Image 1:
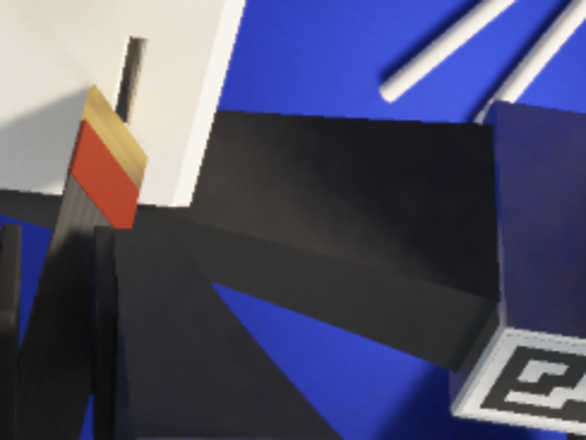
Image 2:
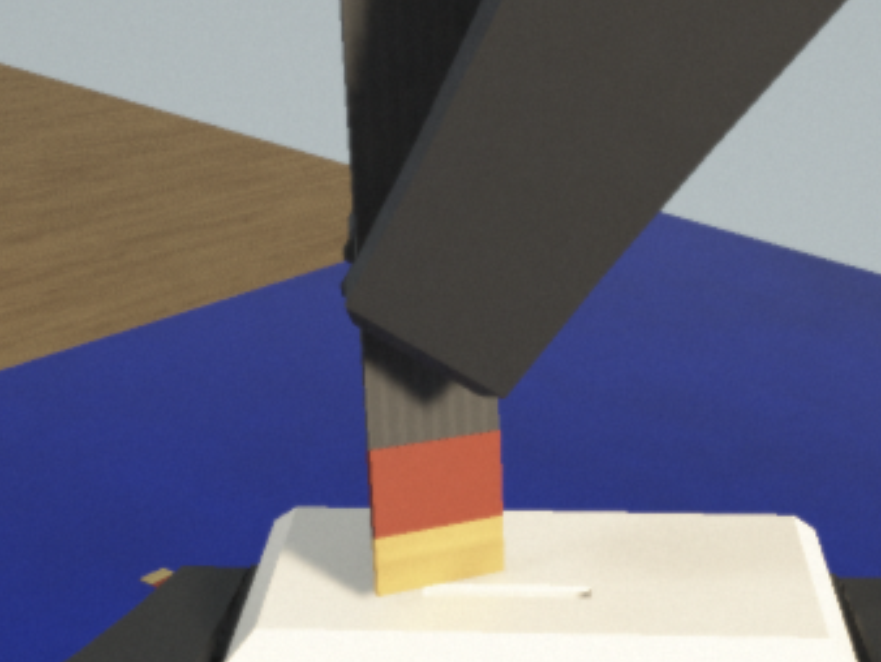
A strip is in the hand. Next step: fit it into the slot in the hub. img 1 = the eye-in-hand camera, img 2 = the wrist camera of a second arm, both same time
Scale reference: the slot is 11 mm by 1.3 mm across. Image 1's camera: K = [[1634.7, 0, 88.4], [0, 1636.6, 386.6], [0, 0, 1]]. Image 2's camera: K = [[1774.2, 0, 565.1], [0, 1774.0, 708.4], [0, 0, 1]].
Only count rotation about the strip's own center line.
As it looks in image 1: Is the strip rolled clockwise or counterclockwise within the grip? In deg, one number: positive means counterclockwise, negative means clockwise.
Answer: 31
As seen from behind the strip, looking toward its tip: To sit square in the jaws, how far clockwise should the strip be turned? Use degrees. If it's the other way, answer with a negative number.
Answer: 31
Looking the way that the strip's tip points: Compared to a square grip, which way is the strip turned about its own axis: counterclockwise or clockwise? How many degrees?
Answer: counterclockwise, 31°
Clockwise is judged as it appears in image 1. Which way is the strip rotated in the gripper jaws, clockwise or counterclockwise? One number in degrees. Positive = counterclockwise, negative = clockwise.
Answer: 31
